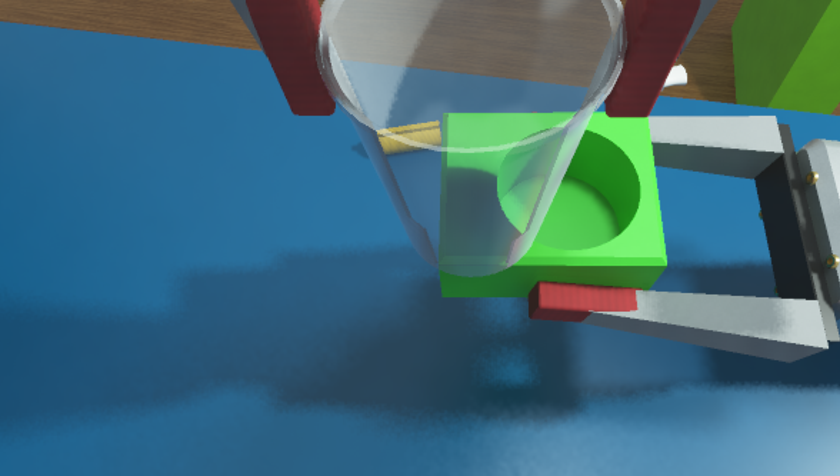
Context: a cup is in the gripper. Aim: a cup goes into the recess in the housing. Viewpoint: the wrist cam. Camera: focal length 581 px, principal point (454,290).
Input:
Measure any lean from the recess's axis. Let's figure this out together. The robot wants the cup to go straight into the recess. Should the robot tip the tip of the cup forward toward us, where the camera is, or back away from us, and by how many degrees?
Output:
Back away from us, 2 degrees.
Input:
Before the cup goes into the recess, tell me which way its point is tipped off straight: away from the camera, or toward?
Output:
Toward
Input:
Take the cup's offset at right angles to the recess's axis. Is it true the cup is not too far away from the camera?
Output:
Yes
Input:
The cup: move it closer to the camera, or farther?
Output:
Farther
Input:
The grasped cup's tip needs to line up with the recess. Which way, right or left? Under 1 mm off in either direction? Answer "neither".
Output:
Right
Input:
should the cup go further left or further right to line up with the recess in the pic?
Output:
further right
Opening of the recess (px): (568,185)
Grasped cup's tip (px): (471,216)
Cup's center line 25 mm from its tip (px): (471,169)
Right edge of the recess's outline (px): (640,196)
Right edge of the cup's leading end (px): (538,226)
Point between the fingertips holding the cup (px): (469,93)
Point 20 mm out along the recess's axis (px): (579,149)
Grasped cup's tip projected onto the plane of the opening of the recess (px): (471,222)
